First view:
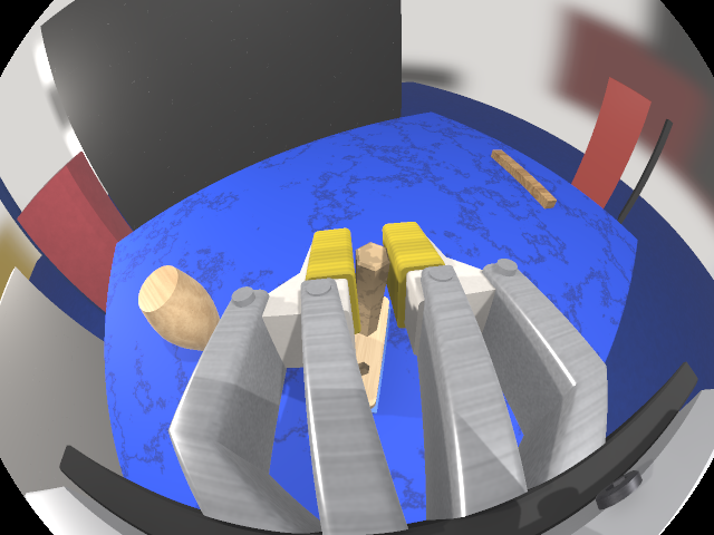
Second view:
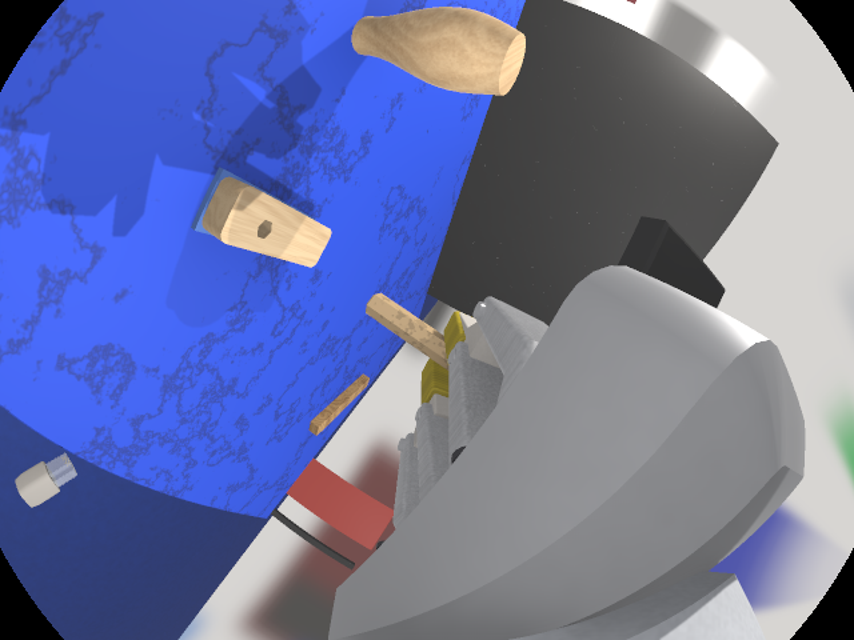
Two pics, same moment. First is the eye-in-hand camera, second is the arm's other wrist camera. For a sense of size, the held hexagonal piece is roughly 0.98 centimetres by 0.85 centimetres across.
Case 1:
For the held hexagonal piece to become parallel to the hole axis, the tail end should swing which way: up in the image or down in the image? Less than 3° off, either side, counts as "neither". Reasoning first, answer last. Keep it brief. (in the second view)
Tip at [372, 302]
30 mm back along its center line: [436, 346]
If it were straight, that would be at [439, 341]
The difference has a component of 6.0 px down in the image
At about 2.73 px/mm, that's 6.0 / 2.73 = 2.2 mm
Its tail end leans asin(2.2 / 30) = 4° that way, so its tip points up in the image
So: Up

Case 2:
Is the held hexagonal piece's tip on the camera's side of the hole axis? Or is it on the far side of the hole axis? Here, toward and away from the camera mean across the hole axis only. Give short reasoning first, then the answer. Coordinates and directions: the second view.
The second view: tip at [372, 302], hole at [264, 229]
The first view: tip at [365, 326], hole at [362, 368]
Let g be the gap along the axis, d the offset away from the second view's camera, and s the offset downward in the second view
s ≈ 3.7 mm
In the second view it looks 48.5 mm out along the axis: 0.72 g + 0.7 d - 0.01 s = 48.5
In the first view it looks 17.2 mm out along the axis: 0.26 g + 0.88 d - 0.39 s = 17.2
Solving: g = 65.7 mm, d = 1.8 mm
So: Far side

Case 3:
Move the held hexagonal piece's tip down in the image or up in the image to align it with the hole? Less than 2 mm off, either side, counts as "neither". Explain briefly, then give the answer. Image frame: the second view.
Tip at [372, 302], hole at [264, 229]
Gap along the axis ≈ 66.3 mm
Pushed straight in, it lands at [262, 237]
Its miss has a component of 7.8 px down in the image
Scale that way ≈ 2.11 px/mm
Offset = 7.8 / 2.11 = 3.7 mm
So: Up

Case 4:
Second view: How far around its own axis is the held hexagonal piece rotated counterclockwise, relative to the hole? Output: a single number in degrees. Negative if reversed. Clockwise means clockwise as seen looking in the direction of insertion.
15
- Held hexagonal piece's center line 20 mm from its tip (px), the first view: [368, 304]
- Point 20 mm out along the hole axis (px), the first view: [361, 360]
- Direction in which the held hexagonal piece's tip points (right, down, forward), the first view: [-0.01, 0.59, 0.81]
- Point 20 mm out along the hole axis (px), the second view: [291, 245]
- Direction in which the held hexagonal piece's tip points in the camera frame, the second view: [-0.82, -0.55, 0.17]
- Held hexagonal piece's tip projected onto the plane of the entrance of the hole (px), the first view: [368, 368]
